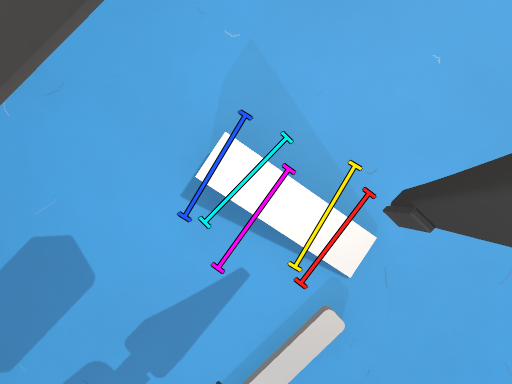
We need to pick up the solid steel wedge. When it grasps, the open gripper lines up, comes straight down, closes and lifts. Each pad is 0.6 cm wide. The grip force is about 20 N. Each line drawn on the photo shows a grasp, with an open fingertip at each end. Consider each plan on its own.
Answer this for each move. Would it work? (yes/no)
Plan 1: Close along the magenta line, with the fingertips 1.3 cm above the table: yes
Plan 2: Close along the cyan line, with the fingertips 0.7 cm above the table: yes
